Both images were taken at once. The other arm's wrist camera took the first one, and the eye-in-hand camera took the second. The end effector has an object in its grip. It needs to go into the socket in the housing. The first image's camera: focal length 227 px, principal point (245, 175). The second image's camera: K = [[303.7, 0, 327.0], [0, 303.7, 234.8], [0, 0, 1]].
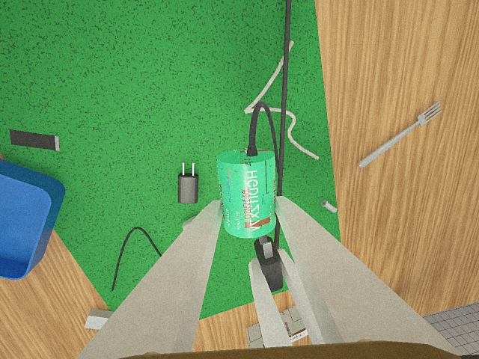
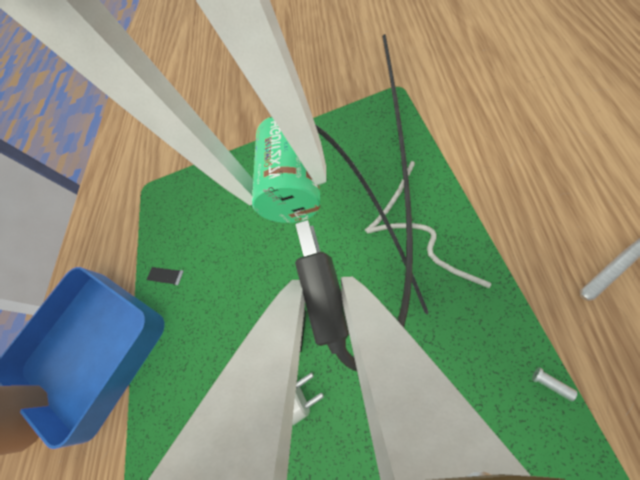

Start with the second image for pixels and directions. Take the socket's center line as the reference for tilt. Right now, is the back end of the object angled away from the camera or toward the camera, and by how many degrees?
Away from the camera, 13 degrees

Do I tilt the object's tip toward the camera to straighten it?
No.

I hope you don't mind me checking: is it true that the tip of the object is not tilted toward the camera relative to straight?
No

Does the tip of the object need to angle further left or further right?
Further right

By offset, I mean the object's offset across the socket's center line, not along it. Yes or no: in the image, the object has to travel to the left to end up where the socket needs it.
Yes

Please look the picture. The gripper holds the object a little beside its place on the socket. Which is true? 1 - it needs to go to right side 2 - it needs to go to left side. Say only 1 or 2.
2

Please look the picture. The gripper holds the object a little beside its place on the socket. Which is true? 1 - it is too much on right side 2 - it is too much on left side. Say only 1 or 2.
1
